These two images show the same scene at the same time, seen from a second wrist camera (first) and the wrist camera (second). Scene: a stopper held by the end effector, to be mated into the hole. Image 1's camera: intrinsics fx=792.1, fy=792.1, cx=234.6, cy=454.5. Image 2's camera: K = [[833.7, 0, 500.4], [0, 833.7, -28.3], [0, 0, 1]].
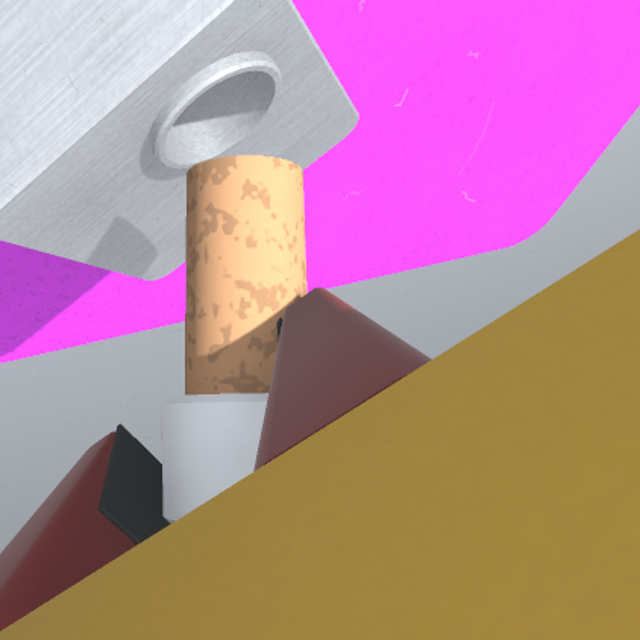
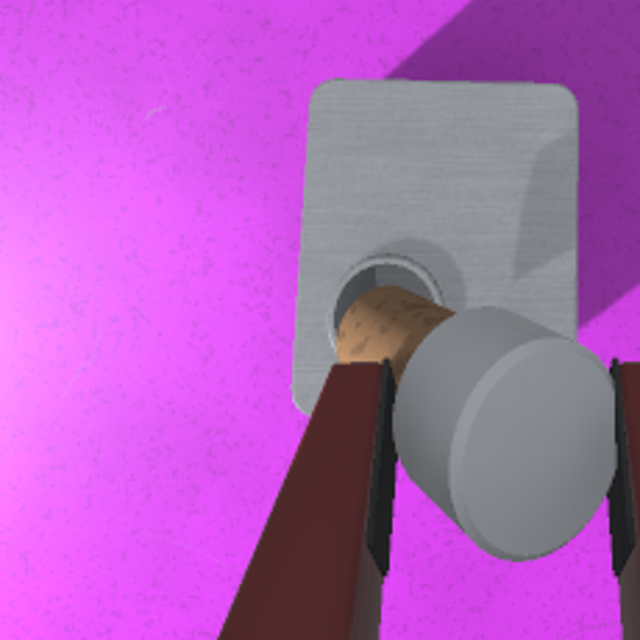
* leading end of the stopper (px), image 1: [244, 174]
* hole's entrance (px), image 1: [220, 120]
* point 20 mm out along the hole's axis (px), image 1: [300, 247]
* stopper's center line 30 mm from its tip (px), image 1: [247, 409]
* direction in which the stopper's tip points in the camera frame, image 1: [-0.01, -1.00, -0.04]
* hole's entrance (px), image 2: [385, 317]
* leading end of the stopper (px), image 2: [383, 336]
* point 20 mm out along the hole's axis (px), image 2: [364, 349]
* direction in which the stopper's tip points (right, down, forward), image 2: [-0.51, 0.10, 0.85]
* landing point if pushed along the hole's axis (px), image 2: [390, 324]
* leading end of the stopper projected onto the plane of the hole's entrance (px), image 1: [211, 122]

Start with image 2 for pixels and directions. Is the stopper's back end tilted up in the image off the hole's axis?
no

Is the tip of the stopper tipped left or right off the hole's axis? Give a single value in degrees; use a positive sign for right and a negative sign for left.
-31

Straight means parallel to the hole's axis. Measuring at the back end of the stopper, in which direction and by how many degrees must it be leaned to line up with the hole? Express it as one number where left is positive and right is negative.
+31°

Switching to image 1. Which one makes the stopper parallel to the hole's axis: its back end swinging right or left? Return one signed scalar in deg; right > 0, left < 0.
31

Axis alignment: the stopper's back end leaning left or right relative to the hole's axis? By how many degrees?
left, 31 degrees
